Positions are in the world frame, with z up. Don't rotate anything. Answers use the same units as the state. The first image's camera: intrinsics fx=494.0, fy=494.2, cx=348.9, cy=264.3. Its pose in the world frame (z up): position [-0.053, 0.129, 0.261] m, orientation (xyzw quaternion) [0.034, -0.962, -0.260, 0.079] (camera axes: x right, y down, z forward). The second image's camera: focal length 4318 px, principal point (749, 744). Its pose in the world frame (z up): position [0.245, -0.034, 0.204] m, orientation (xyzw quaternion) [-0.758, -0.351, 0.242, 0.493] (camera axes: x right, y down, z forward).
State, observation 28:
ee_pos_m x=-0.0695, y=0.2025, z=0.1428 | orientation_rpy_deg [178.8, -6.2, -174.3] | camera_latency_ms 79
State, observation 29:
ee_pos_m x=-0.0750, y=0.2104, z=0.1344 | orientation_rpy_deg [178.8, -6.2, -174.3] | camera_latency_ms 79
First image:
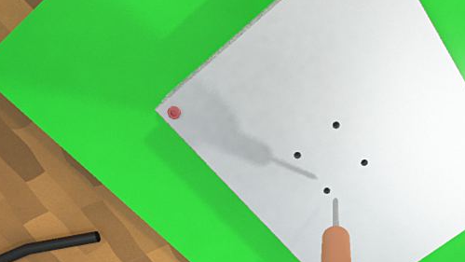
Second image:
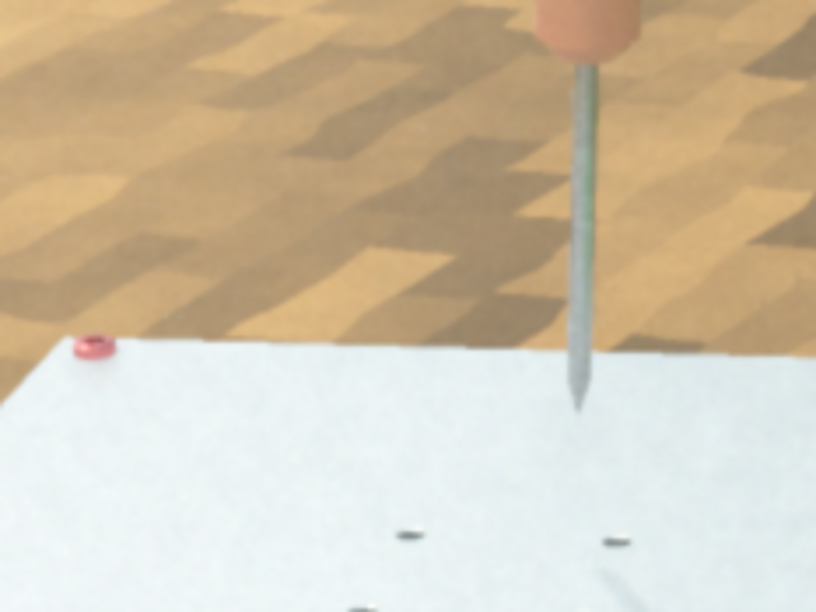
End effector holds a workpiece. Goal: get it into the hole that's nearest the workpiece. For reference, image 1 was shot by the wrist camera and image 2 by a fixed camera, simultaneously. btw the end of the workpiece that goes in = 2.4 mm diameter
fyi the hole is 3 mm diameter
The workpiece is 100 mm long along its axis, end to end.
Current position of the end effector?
x=-0.0750, y=0.2104, z=0.1344
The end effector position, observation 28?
x=-0.0695, y=0.2025, z=0.1428
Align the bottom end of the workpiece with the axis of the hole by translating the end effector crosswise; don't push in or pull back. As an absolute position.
x=-0.0727, y=0.2129, z=0.1344
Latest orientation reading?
[178.8, -6.2, -174.3]
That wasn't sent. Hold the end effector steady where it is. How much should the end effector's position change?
x=0.0000, y=0.0000, z=0.0000
